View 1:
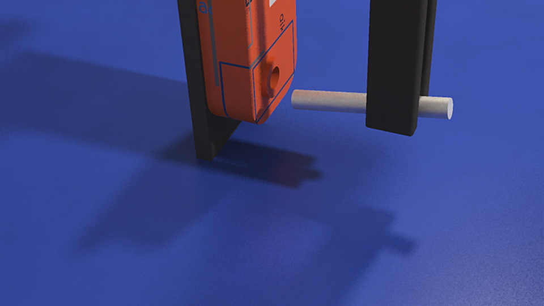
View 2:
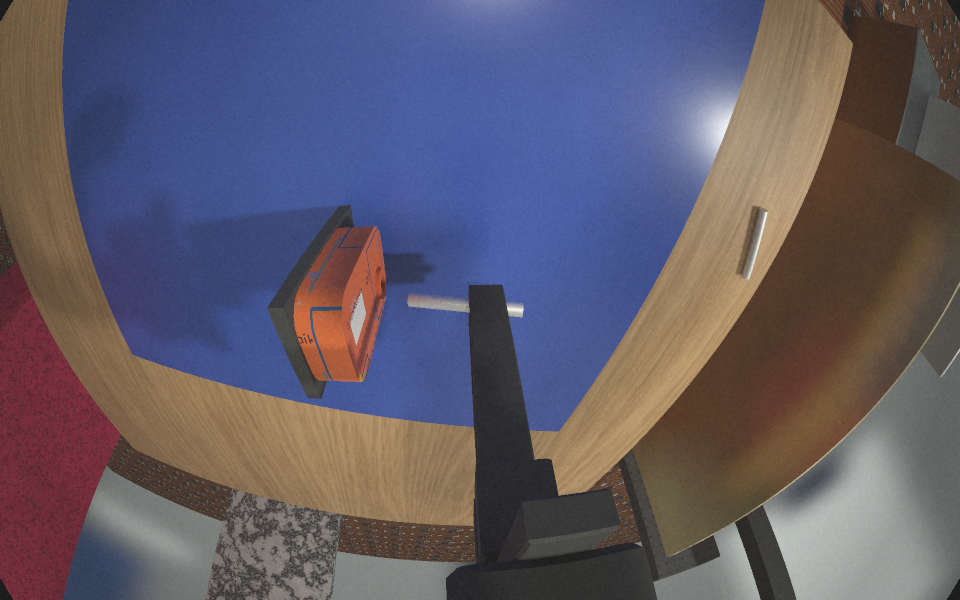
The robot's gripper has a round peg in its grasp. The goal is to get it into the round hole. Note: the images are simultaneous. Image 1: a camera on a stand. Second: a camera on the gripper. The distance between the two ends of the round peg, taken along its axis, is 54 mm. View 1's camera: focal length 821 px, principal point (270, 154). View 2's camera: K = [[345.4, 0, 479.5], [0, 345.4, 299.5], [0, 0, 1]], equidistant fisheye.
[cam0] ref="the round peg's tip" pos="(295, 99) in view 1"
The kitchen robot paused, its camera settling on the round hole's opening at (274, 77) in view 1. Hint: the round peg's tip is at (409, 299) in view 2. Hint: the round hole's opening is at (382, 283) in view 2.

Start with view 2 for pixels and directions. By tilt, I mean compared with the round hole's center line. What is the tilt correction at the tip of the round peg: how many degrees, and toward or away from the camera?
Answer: 8° toward the camera
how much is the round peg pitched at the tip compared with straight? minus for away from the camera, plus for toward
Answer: -8°
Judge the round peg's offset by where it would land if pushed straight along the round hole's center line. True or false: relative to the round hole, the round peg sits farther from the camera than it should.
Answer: True
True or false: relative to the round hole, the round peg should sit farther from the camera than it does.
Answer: False
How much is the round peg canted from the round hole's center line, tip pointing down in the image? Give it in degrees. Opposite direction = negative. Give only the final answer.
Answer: -6
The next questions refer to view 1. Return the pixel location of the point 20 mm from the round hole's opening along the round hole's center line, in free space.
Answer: (327, 88)
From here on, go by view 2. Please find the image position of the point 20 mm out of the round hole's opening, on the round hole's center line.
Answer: (425, 282)
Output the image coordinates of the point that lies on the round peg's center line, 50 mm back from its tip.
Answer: (514, 309)
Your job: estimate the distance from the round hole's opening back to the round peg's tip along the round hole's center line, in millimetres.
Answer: 11.8 mm
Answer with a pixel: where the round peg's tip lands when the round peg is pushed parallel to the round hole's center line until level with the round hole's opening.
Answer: (385, 299)
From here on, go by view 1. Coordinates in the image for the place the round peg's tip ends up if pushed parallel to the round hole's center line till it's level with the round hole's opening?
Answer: (264, 92)
